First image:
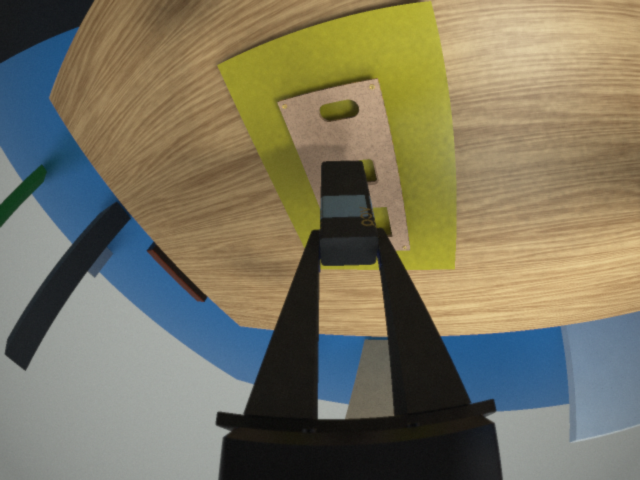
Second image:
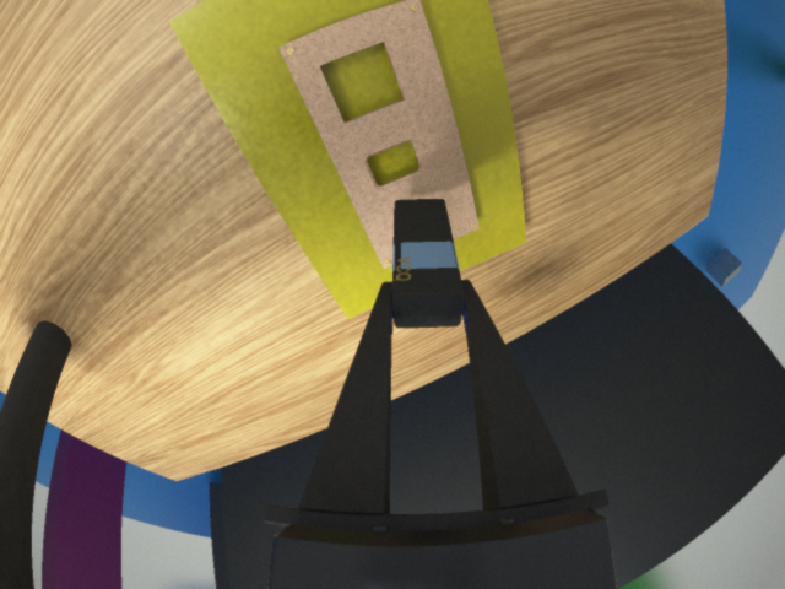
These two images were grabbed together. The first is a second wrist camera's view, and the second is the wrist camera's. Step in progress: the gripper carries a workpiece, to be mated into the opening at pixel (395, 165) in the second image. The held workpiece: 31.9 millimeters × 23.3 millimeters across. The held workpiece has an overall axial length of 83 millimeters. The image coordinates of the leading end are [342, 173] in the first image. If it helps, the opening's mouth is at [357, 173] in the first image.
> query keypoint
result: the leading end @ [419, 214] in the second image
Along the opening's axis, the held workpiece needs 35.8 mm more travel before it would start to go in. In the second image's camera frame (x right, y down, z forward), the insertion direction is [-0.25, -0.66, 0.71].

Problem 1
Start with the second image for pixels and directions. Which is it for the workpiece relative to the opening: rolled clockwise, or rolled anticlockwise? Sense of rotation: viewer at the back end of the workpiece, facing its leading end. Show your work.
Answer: Across its leading end, its midline runs from [394, 215] to [444, 214]
Matched to the opening, that would run from [396, 220] to [444, 208]
So it's rolled about 15° clockwise
So: clockwise
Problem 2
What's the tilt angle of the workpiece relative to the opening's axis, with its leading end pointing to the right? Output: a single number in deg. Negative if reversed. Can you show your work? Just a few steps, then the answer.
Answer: Leading end at [419, 214]
50 mm back along its center line: [424, 265]
If it were straight, that would be at [449, 260]
The difference has a component of 23.5 px to the left
At about 1.8 px/mm, that's 23.5 / 1.8 = 13.1 mm
Its back end leans asin(13.1 / 50) = 15° that way, so its leading end points to the right
So: 15
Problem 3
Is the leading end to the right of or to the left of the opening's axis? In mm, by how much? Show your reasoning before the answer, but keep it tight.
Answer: Leading end at [419, 214], opening at [395, 165]
Gap along the axis ≈ 35.8 mm
Pushed straight in, it lands at [404, 191]
Its miss has a component of 9.8 px to the right
Scale that way ≈ 1.38 px/mm
Offset = 9.8 / 1.38 = 7.1 mm
So: 7.1 mm right
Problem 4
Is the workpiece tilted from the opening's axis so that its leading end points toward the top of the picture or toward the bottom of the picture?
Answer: up
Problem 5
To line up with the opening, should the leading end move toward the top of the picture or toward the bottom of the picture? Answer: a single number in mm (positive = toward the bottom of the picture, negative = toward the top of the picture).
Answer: -21.0
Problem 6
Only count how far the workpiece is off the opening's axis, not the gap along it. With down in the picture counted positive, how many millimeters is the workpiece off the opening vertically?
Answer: 21.0 mm
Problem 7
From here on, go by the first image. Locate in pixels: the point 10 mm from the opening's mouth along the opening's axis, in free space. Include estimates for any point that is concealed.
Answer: [355, 179]
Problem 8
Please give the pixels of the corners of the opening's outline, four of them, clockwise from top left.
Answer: [336, 164], [371, 159], [377, 182], [343, 185]
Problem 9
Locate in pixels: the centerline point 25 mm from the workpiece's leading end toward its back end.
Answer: [344, 191]
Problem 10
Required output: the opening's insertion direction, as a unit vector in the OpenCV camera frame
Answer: [0.28, -0.71, 0.65]
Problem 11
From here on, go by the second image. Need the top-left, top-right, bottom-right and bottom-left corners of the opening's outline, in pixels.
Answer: [366, 159], [412, 140], [421, 171], [378, 188]
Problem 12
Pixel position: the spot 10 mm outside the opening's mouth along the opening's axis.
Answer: [398, 170]
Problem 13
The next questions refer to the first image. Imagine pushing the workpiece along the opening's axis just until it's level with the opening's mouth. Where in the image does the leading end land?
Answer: [351, 152]
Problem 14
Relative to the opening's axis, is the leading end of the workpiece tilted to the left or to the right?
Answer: left
